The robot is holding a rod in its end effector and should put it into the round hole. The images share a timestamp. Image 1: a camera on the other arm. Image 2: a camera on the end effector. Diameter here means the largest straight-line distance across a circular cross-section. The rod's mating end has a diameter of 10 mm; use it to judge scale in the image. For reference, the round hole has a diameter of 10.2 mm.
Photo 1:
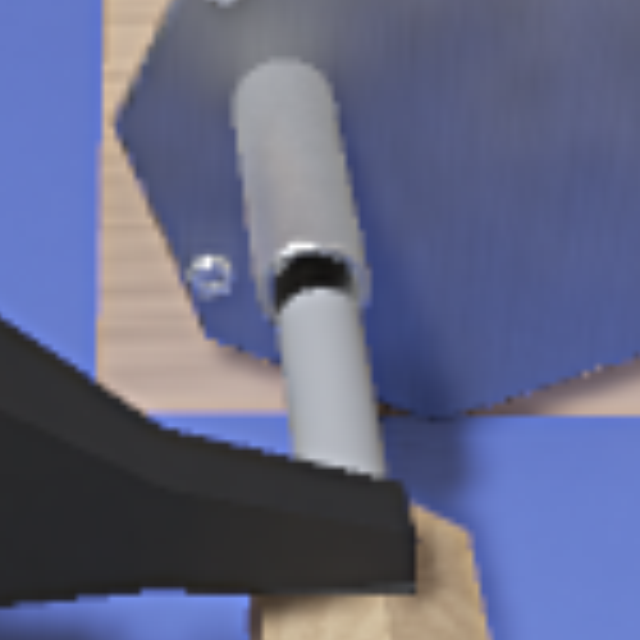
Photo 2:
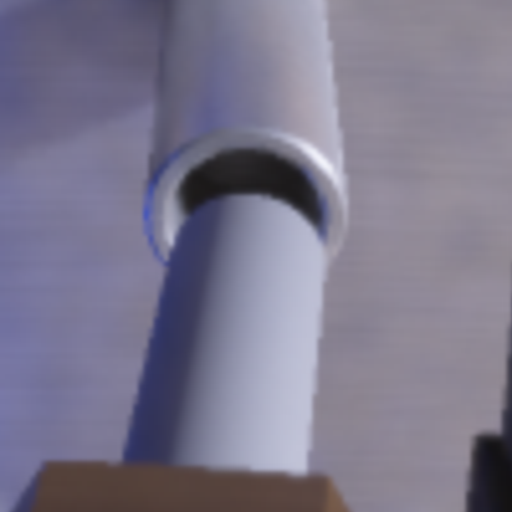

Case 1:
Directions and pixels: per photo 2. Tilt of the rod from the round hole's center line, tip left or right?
Right
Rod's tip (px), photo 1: (319, 323)
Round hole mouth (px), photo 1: (314, 292)
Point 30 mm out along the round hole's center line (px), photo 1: (337, 431)
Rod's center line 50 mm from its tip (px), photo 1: (360, 607)
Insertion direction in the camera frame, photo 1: [-0.01, -0.48, 0.88]
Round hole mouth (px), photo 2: (246, 218)
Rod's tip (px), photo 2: (247, 261)
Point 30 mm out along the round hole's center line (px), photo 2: (247, 428)
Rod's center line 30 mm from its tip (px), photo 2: (210, 493)
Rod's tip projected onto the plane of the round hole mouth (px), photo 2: (247, 218)
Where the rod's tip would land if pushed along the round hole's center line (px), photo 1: (314, 292)
